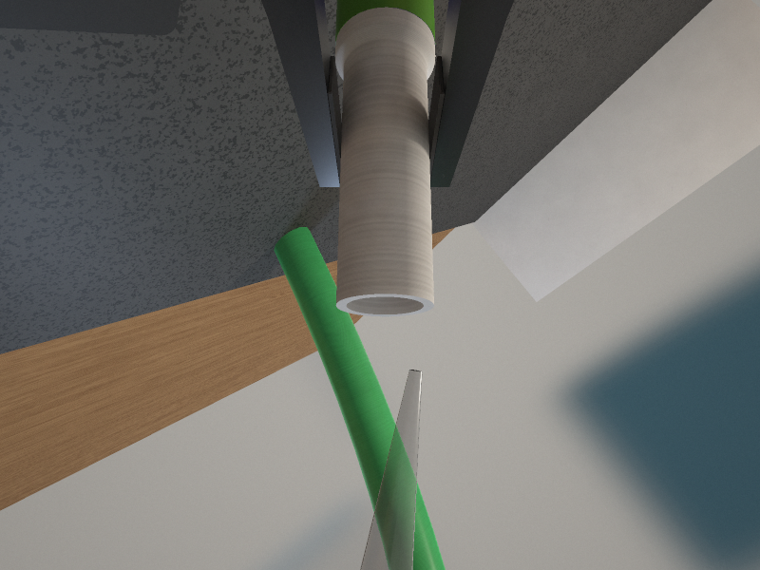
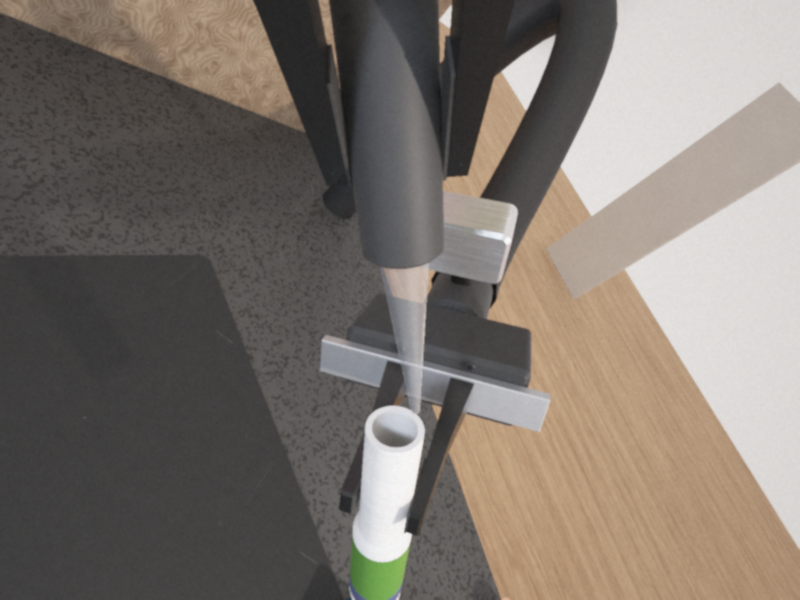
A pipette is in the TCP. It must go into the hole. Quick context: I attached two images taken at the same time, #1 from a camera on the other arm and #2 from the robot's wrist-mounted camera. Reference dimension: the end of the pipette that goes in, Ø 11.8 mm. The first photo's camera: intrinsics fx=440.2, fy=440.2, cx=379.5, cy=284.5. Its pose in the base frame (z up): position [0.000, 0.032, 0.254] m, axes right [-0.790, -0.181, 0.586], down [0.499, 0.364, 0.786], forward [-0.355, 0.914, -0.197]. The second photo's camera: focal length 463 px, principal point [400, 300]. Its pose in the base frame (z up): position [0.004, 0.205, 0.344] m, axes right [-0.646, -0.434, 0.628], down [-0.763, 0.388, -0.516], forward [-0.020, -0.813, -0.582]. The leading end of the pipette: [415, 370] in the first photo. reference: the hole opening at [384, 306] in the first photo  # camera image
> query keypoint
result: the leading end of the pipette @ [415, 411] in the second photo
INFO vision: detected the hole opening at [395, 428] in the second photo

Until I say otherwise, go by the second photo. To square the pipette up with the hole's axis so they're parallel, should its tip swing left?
yes
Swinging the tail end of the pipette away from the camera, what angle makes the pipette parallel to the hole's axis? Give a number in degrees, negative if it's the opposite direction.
-1
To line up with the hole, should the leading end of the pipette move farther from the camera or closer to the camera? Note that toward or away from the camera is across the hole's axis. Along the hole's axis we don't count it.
farther
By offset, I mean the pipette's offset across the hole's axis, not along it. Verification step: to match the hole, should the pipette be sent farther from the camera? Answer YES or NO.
YES
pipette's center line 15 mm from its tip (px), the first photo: [403, 458]
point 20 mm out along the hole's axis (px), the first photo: [384, 420]
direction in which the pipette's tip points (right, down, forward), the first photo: [0.17, -0.95, 0.26]
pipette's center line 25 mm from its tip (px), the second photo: [410, 341]
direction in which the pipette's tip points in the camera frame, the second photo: [0.07, 0.84, 0.54]
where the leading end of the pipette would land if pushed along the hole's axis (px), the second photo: [411, 437]
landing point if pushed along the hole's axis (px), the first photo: [414, 308]
